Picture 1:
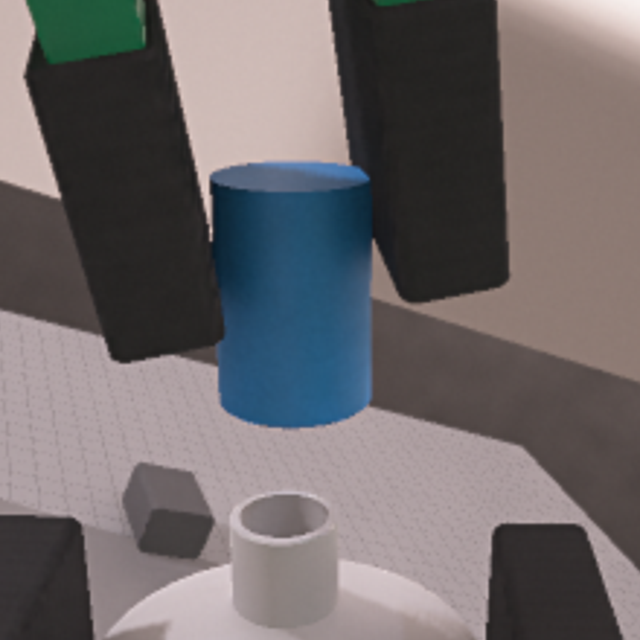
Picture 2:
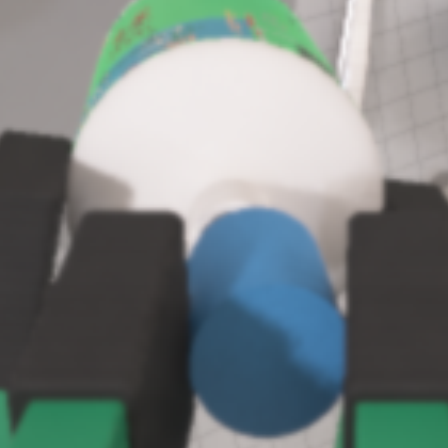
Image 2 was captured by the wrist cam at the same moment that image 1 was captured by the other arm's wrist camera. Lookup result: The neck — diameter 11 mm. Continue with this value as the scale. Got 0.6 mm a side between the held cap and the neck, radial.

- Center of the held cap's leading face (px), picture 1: [295, 398]
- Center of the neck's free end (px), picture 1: [284, 515]
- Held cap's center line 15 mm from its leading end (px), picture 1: [292, 250]
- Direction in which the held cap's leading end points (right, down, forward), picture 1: [-0.01, 0.94, 0.35]
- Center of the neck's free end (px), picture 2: [235, 246]
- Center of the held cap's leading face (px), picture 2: [254, 271]
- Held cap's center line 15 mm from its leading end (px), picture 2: [265, 329]
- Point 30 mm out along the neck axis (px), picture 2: [253, 359]
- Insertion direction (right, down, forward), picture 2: [-0.16, -0.14, 0.98]
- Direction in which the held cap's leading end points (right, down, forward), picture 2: [-0.16, -0.14, 0.98]
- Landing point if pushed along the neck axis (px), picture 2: [247, 233]
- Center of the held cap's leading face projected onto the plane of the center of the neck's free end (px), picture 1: [297, 506]
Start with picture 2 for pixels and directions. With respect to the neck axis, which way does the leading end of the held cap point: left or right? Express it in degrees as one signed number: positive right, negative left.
0
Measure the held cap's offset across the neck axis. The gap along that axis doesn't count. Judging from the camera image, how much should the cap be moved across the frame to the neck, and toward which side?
1.7 mm toward the left
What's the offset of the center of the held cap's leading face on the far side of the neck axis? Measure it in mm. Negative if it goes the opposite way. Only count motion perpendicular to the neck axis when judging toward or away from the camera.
-1.3
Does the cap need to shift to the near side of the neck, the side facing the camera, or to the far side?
far
